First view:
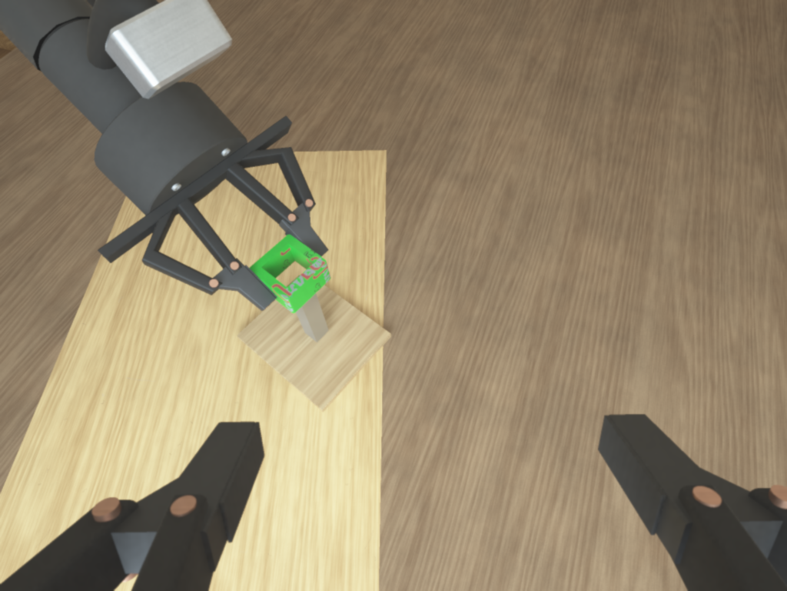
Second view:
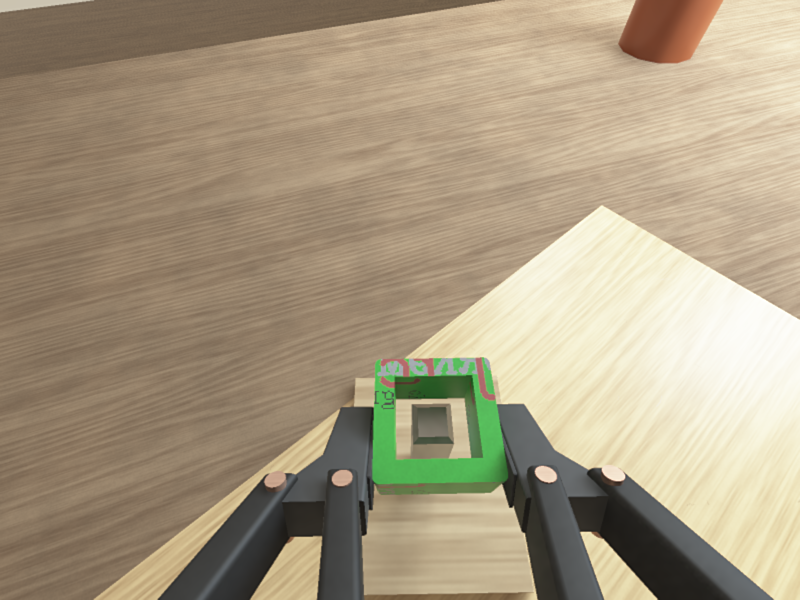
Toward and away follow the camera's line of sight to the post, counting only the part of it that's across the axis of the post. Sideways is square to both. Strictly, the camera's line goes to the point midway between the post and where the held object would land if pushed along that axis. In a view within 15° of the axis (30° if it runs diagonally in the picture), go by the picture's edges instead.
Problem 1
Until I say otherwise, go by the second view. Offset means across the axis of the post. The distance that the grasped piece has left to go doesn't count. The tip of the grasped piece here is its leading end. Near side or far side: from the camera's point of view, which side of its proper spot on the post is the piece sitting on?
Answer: Near side
